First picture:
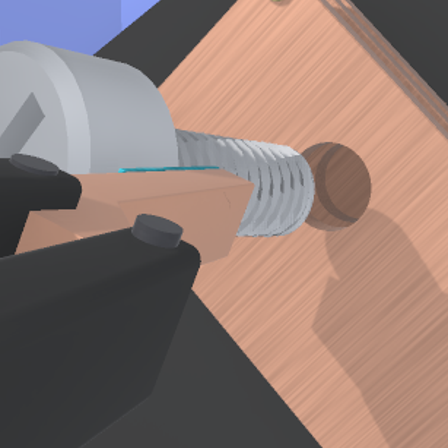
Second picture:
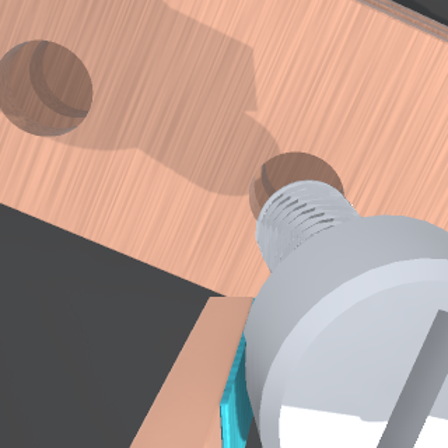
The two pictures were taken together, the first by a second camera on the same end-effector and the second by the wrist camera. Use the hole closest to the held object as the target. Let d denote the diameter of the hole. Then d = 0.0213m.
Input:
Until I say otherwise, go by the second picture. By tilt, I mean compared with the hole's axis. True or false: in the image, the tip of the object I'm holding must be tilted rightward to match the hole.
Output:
True

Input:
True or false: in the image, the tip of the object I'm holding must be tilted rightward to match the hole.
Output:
True

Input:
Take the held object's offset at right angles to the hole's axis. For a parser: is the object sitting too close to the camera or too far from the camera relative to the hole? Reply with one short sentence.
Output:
It is too close to the camera.
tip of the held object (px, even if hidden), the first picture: (280, 191)
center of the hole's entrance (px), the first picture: (328, 186)
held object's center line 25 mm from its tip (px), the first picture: (193, 183)
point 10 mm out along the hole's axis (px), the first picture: (313, 190)
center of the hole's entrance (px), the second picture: (296, 197)
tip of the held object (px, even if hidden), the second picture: (304, 225)
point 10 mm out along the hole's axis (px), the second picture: (291, 213)
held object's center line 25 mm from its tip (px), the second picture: (336, 277)
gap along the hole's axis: 20 mm
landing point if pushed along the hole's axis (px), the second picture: (312, 193)
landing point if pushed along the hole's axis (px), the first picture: (314, 184)

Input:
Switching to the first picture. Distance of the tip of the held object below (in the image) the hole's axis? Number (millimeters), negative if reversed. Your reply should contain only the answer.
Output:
-1
